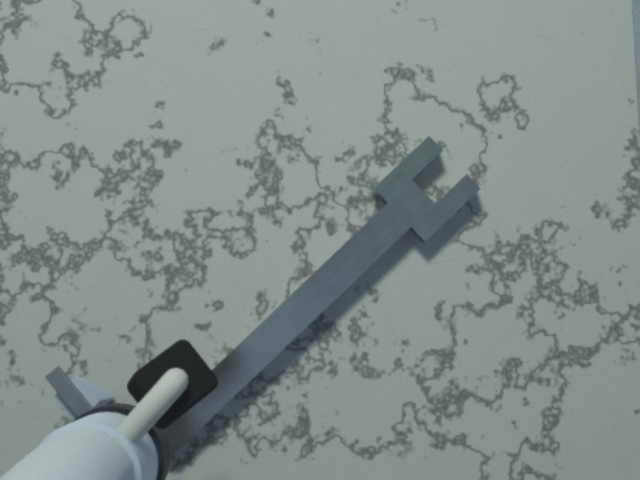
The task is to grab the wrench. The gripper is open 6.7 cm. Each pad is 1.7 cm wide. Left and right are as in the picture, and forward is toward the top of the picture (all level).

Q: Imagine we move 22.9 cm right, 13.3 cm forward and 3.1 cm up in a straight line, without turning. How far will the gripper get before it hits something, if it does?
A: All the way
